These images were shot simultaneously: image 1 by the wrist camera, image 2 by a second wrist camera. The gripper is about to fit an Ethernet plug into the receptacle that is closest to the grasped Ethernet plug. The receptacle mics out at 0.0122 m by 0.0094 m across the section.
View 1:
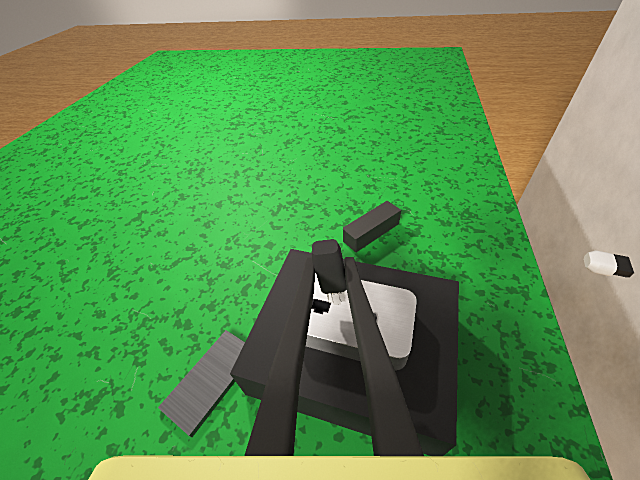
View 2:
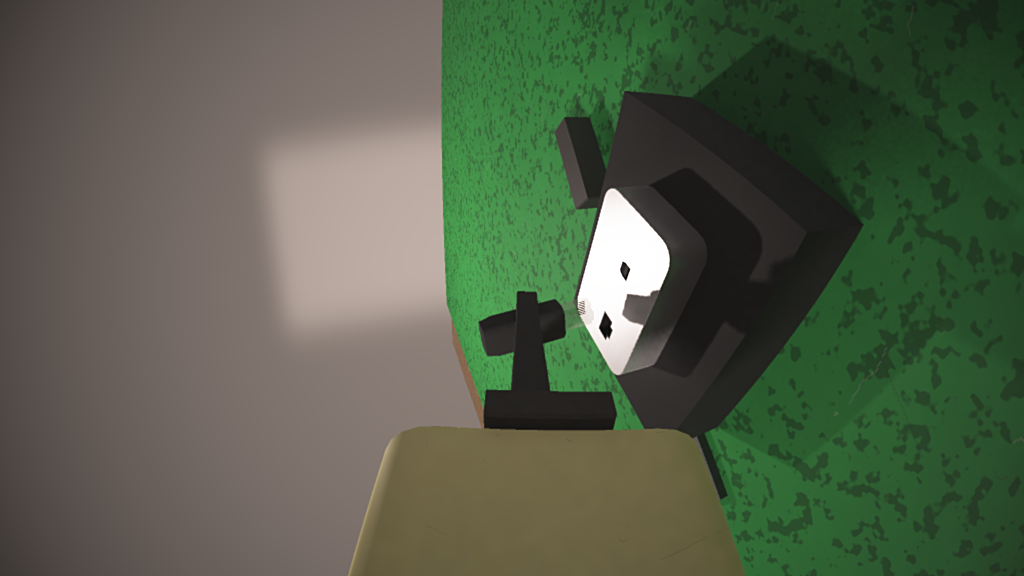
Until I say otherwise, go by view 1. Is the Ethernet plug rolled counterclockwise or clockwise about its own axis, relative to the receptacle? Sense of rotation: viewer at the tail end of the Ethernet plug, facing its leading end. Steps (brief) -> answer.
Across its leading end, its midline runs from [328, 299] to [345, 297]
Matched to the receptacle, that would run from [329, 297] to [345, 299]
So it's rolled about 17° counterclockwise
Answer: Counterclockwise
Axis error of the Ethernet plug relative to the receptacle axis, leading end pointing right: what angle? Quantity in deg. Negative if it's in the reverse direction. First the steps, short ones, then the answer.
Leading end at [337, 298]
50 mm back along its center line: [325, 250]
If it were straight, that would be at [335, 251]
The difference has a component of 9.5 px left
At about 1.71 px/mm, that's 9.5 / 1.71 = 5.6 mm
Its tail end leans asin(5.6 / 50) = 6° that way, so its leading end points right
Answer: +6
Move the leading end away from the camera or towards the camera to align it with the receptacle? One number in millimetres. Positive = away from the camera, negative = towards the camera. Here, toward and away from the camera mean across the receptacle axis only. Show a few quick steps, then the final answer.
View 1: leading end at [337, 298], receptacle at [320, 305]
View 2: leading end at [588, 310], receptacle at [605, 325]
Let g be the gap along the axis, d the offset away from view 1's camera, and s the offset to the right in view 1
s ≈ 12.2 mm
In view 1 it looks 3.5 mm out along the axis: 0.52 g + 0.85 d - 0.04 s = 3.5
In view 2 it looks 6.2 mm out along the axis: 0.88 g + 0.39 d - 0.26 s = 6.2
Solving: g = 11.8 mm, d = -2.5 mm
Answer: +2.5
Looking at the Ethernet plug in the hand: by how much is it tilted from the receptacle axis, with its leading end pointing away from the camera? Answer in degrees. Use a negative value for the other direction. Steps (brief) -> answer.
Leading end at [337, 298]
50 mm back along its center line: [325, 250]
If it were straight, that would be at [335, 251]
The difference has a component of 2.5 px away from the camera
At about 1.29 px/mm, that's 2.5 / 1.29 = 1.9 mm
Its tail end leans asin(1.9 / 50) = 2° that way, so its leading end points towards the camera
Answer: -2
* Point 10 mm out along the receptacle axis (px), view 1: [319, 298]
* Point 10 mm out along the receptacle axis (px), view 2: [588, 329]
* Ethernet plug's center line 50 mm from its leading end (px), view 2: [488, 337]
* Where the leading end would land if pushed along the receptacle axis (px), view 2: [609, 305]
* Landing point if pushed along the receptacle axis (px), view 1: [337, 307]
